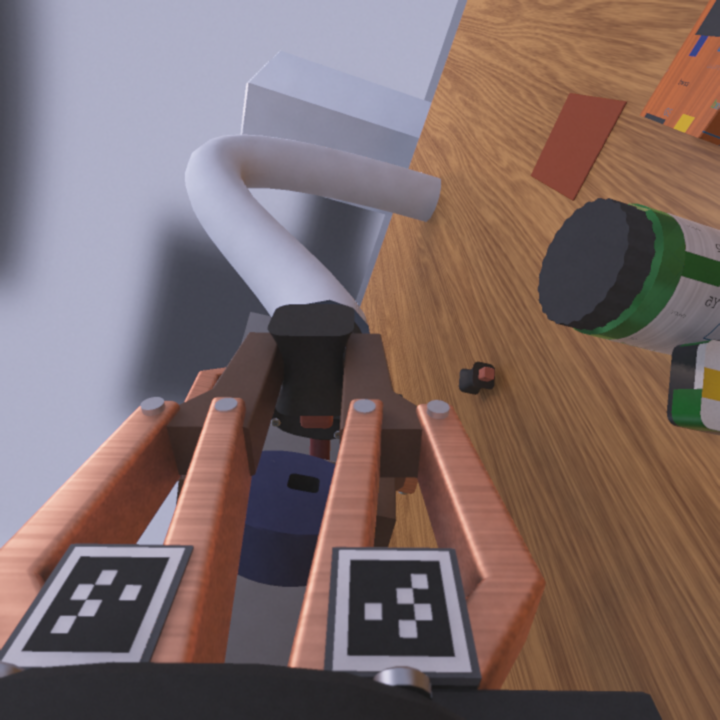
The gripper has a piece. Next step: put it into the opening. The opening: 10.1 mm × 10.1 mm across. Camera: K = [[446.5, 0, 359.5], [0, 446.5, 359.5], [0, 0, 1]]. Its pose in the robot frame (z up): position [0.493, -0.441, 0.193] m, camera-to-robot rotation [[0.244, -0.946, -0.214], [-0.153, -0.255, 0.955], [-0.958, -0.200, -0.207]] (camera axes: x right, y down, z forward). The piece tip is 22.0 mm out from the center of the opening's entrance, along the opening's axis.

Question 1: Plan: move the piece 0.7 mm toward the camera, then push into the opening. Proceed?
Not yet. Swing the piece's back end 12° right and 17° away from the camera, pivoting on its tip. Then make that move, and push it straight in.
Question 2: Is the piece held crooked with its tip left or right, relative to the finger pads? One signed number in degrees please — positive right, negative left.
0
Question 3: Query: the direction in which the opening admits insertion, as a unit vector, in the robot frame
[-1.00, 0.00, -0.03]
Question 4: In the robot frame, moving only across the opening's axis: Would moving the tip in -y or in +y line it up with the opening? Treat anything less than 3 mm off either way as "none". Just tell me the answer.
none
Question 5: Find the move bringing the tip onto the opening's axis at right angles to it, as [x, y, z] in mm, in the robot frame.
[0.0, -0.7, 0.2]
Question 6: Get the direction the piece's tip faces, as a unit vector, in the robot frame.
[-0.93, 0.25, -0.27]
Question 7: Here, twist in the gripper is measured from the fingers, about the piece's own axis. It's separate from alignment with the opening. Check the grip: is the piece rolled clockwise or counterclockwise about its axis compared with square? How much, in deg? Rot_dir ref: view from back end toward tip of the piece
0°
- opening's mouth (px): (303, 482)
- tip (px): (317, 418)
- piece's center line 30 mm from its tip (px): (313, 332)
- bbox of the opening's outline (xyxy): [286, 472, 320, 494]
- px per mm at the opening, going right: 3.1
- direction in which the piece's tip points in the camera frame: [-0.01, 0.87, 0.50]
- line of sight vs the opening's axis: 61°
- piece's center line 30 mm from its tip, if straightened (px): (337, 325)
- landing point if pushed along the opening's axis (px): (304, 481)
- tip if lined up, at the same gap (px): (317, 419)
